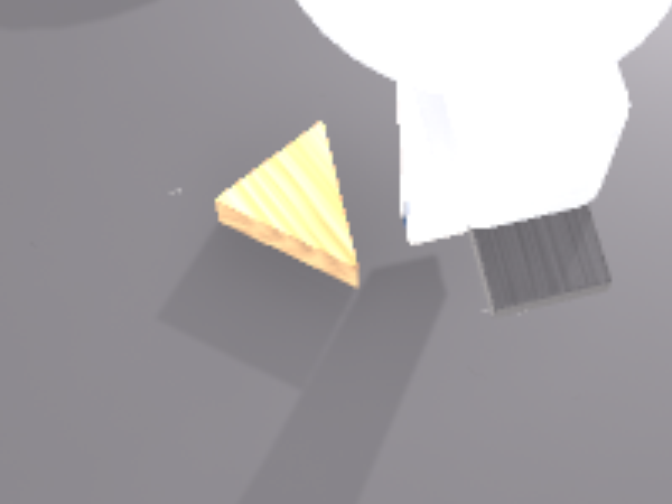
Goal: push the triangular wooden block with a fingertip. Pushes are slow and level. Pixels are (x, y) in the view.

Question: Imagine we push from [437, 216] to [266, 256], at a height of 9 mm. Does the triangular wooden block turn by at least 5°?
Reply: Yes

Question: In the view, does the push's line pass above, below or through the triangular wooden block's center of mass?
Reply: Below it

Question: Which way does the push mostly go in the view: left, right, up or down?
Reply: left
